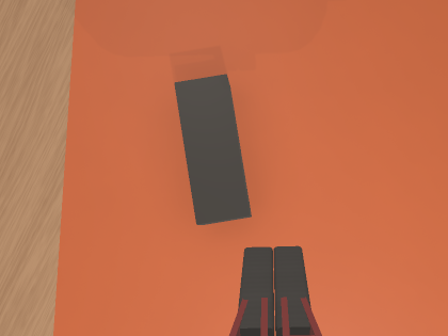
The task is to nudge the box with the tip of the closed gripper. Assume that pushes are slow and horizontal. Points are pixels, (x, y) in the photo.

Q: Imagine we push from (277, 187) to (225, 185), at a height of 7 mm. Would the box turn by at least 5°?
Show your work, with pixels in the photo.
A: In the photo, it goes mostly left.
The center of mass is at (214, 152).
The push's line passes below the center of mass.
Pushing left, below the center of mass, turns it clockwise.
Answer: Yes.
